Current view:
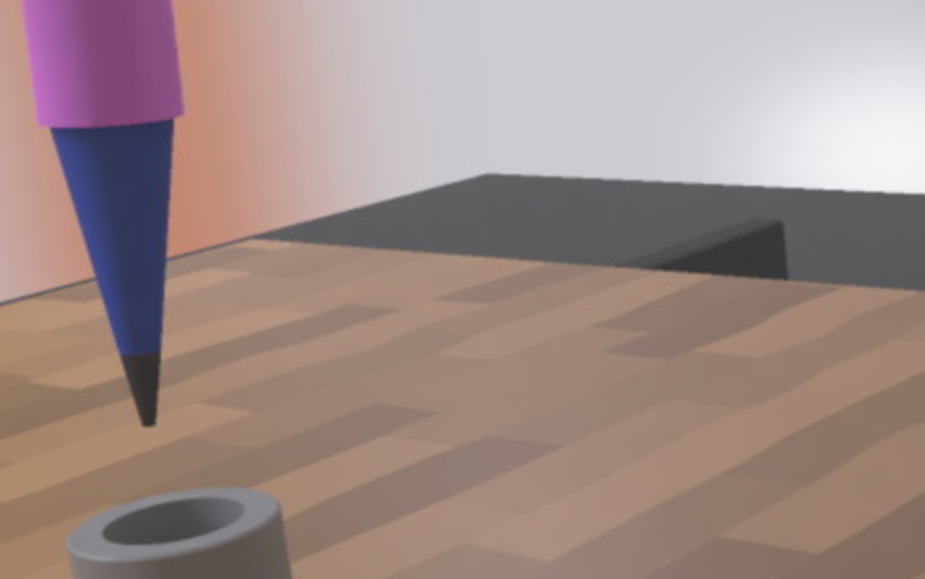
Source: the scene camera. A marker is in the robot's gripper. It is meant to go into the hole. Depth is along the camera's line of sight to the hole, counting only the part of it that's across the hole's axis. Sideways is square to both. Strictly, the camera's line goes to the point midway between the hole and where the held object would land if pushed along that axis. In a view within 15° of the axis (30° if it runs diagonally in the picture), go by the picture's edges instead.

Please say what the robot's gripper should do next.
Tilt the marker's tail end 3 deg to the left, pivoting on its bottom. Shift the marker 1.0 mm to the right. Then guide it straight in.
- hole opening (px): (174, 520)
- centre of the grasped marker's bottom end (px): (149, 425)
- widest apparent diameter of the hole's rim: 146 px
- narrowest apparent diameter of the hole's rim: 40 px
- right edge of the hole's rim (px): (245, 507)
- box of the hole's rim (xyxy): [101, 497, 245, 545]
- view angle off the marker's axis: 76 deg
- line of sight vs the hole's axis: 73 deg
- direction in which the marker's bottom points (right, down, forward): [0.04, 0.97, 0.22]
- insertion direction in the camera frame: [0.08, 0.96, 0.25]
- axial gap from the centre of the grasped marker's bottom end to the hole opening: 12.9 mm
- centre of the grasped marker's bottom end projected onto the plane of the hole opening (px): (166, 521)
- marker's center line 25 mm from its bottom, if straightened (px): (115, 232)
